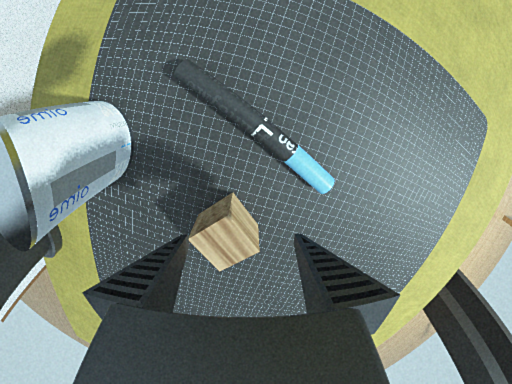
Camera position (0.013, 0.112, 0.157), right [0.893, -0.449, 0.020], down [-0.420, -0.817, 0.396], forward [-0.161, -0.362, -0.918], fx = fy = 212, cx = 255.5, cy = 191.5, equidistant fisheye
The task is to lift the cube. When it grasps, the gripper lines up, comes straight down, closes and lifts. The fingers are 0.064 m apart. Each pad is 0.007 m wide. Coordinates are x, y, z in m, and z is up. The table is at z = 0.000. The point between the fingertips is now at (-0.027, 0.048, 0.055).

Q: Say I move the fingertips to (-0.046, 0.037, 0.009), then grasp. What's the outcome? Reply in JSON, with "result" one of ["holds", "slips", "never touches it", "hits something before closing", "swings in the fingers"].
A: {"result": "holds"}

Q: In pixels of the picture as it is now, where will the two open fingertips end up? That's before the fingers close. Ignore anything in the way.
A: (191, 224) and (268, 224)

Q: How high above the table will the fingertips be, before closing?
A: 0.009 m
